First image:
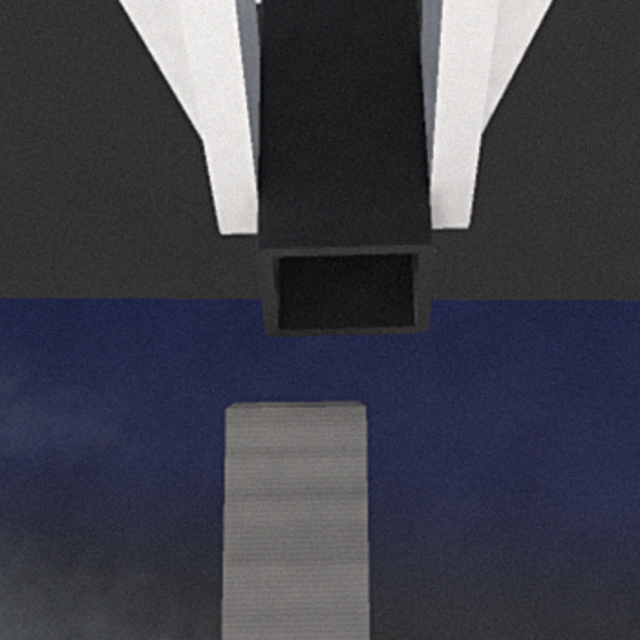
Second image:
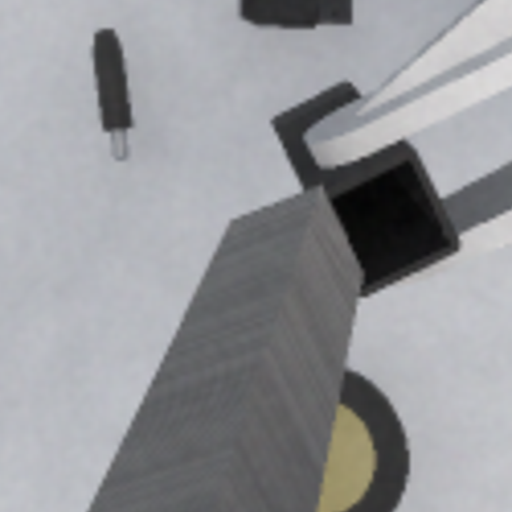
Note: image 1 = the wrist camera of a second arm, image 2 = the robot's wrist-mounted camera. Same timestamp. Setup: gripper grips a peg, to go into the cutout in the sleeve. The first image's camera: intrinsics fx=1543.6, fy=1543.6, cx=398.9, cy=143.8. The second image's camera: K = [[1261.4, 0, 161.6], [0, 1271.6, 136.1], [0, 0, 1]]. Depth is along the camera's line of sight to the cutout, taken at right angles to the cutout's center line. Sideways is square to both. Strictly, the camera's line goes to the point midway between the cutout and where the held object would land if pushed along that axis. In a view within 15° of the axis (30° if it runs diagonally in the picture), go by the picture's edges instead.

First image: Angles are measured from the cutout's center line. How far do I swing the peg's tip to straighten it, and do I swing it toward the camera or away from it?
15°, away from the camera

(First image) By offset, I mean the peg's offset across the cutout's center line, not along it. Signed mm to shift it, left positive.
-4.7 mm

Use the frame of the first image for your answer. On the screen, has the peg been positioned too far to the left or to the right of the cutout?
It has been positioned too far to the left.

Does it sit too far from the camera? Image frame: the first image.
Yes.

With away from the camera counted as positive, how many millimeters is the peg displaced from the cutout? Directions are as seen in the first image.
11.6 mm
